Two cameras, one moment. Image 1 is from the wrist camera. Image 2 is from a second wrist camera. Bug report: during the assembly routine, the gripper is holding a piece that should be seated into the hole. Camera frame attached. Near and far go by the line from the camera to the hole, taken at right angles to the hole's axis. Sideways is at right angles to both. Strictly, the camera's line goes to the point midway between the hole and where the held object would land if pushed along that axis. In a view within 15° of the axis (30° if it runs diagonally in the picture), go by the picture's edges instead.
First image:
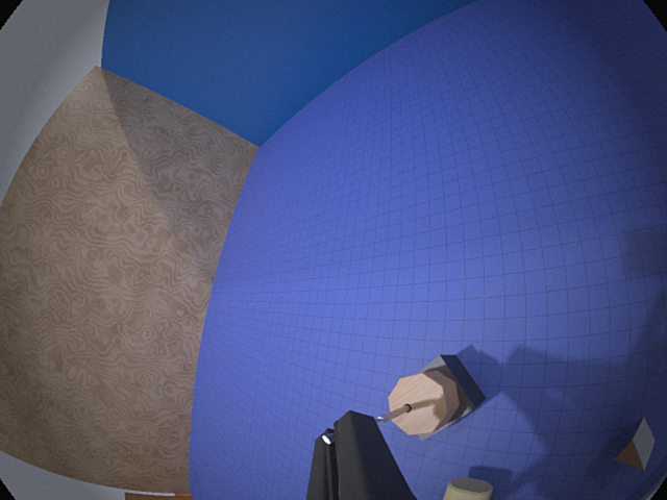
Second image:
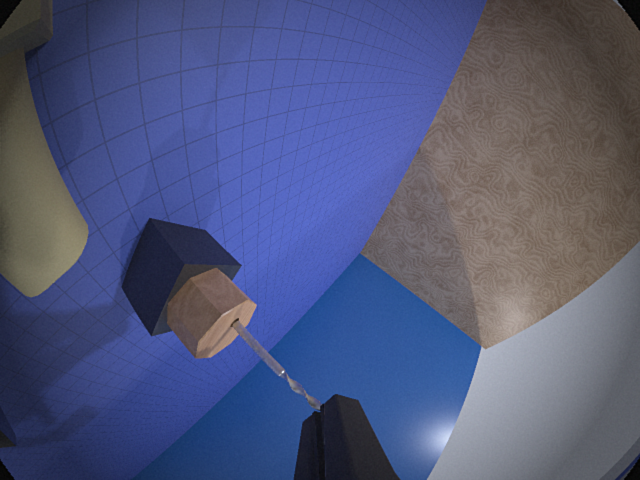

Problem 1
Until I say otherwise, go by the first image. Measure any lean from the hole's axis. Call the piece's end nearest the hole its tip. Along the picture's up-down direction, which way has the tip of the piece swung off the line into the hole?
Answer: Upward
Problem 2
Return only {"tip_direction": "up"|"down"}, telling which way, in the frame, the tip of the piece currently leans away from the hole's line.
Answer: {"tip_direction": "up"}
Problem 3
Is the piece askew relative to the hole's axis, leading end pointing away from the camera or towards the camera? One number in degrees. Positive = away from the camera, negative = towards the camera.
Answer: 3.3
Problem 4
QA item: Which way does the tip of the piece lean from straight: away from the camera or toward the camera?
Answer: The tip leans 3.3° away from the camera.
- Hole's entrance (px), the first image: (407, 408)
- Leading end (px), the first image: (406, 408)
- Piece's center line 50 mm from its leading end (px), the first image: (336, 436)
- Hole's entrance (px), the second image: (234, 322)
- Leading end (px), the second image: (235, 323)
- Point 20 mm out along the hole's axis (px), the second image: (275, 360)
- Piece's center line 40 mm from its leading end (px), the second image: (315, 404)
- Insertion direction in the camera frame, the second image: [-0.77, -0.59, 0.24]
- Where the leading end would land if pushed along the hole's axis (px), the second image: (234, 322)
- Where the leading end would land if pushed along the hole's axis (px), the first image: (407, 408)
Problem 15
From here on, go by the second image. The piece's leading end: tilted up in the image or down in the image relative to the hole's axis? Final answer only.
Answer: Up
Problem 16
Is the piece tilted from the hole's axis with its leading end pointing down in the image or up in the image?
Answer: Up
